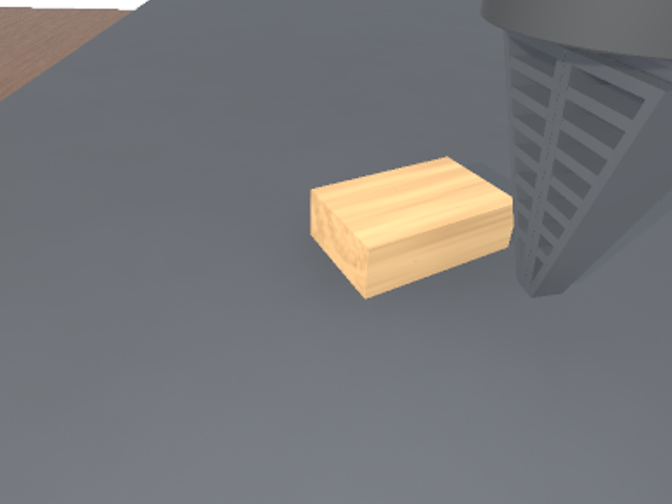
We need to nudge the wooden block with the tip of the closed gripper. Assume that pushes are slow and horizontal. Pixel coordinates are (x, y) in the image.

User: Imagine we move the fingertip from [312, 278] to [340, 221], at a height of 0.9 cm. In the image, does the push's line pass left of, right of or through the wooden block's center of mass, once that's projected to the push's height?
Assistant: Left of it

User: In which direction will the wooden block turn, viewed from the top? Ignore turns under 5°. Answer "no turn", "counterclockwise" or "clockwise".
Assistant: clockwise
